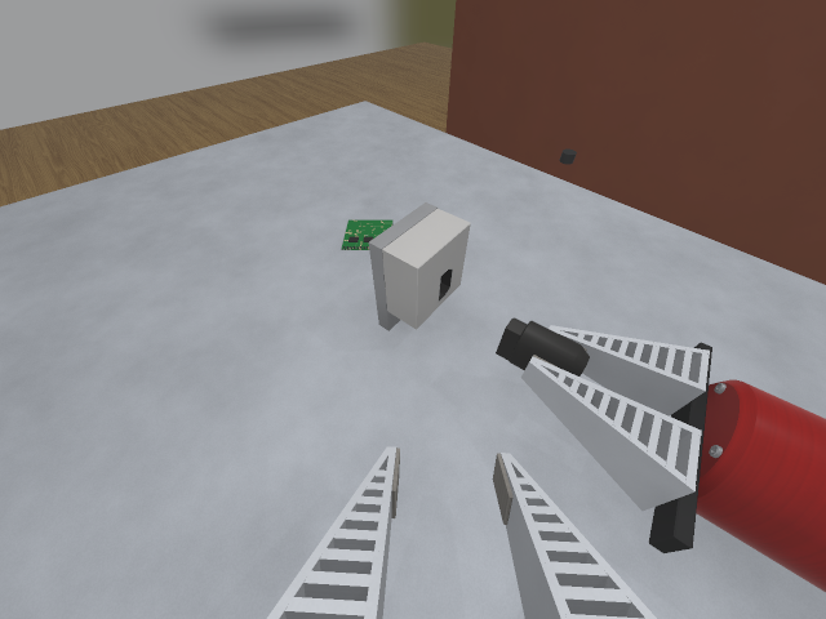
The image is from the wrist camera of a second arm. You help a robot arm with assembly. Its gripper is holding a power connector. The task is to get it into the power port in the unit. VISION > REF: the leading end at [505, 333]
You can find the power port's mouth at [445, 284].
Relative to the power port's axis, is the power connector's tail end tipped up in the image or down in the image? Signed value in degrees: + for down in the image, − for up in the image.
-2
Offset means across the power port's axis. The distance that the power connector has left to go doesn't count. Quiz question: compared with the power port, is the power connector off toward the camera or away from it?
Toward it
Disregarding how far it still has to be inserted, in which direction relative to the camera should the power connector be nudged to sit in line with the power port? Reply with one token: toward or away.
away
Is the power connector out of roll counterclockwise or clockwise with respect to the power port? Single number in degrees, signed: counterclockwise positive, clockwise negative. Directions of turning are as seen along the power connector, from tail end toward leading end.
-3
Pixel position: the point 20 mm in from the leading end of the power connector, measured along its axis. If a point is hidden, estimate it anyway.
[538, 351]
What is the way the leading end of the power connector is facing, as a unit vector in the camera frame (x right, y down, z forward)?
[-0.81, -0.45, 0.38]
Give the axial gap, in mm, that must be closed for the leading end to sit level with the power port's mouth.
51.8 mm
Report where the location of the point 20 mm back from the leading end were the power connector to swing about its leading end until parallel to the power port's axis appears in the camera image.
[538, 352]
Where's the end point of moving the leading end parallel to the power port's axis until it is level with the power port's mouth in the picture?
[431, 292]
